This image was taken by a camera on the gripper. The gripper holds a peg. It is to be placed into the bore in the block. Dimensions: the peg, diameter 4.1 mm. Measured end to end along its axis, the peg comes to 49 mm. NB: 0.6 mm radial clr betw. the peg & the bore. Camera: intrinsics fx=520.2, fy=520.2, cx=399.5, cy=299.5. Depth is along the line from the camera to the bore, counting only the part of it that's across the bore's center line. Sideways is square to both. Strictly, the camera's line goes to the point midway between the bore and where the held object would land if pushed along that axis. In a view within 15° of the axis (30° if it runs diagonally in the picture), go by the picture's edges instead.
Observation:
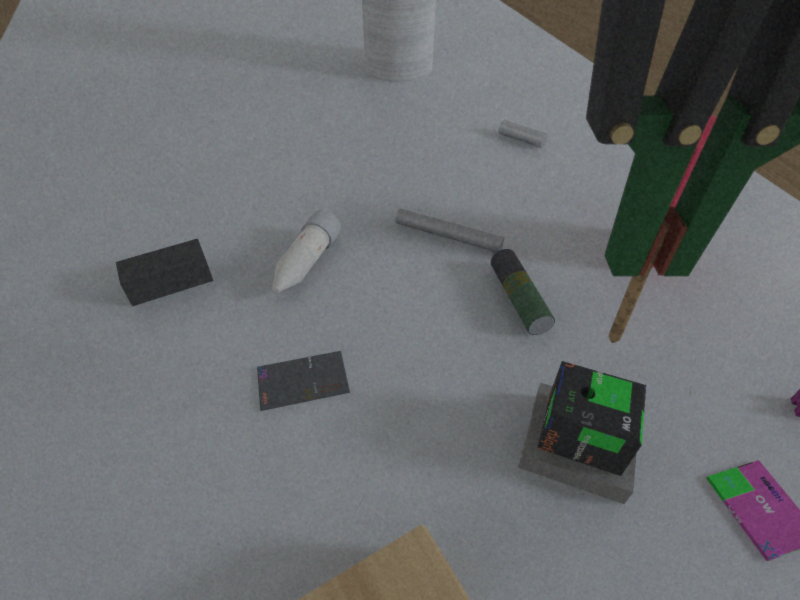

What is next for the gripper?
Swing the peg's top 2.2° closer to the camera, pivoting on its tip. Move the peg 6.7 mm closer to the camera. Then slide it straight in.
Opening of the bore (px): [588, 392]
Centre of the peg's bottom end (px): [612, 341]
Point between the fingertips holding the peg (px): [645, 265]
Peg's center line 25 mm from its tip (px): [635, 287]
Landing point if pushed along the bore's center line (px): [594, 380]
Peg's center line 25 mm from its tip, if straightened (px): [636, 290]
